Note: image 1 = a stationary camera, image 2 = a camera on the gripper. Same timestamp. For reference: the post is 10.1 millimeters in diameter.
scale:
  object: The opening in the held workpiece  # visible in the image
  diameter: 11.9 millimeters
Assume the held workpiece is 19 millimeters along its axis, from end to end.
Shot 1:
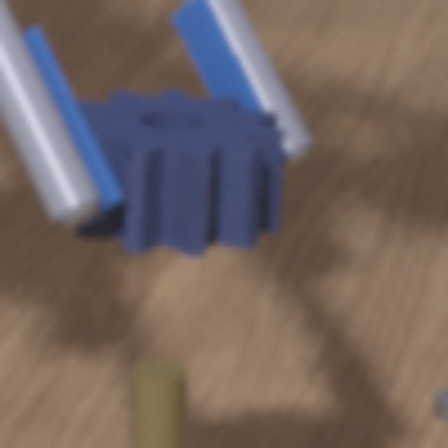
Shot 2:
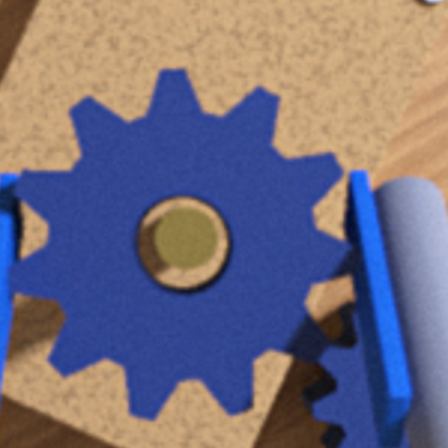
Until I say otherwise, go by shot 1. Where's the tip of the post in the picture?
(159, 369)
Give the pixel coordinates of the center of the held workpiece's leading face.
(168, 219)
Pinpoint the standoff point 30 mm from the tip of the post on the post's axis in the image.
(162, 221)
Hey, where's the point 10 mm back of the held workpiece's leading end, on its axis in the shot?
(170, 168)
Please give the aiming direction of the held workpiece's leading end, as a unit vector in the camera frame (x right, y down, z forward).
[-0.01, 0.97, 0.25]
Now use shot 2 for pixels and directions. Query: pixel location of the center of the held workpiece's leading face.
(182, 242)
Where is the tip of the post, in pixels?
(186, 238)
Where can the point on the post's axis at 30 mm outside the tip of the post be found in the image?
(192, 243)
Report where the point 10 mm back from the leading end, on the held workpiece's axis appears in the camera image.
(182, 244)
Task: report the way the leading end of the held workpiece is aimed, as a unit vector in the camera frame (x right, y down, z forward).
[0.00, 0.01, 1.00]
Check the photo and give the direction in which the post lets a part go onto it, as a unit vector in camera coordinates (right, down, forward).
[-0.02, 0.00, 1.00]
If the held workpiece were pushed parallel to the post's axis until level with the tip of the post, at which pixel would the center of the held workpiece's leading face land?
(178, 237)
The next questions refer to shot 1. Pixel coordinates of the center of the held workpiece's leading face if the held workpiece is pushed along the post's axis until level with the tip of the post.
(164, 368)
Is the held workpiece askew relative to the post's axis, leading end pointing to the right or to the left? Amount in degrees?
1° left
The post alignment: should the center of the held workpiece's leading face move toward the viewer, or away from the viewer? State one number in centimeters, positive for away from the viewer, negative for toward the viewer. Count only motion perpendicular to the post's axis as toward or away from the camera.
-0.1
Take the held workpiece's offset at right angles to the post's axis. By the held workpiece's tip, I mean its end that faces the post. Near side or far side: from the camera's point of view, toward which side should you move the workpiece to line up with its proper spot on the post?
Near side
